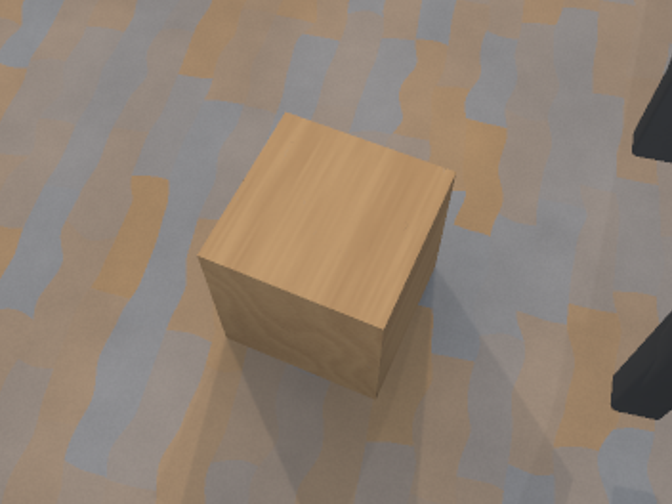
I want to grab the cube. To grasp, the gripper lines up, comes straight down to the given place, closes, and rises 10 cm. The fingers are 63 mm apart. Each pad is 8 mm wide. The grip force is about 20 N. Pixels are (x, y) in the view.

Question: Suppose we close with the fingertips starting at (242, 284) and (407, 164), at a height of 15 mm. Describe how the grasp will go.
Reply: A finger hits the cube on the way in.
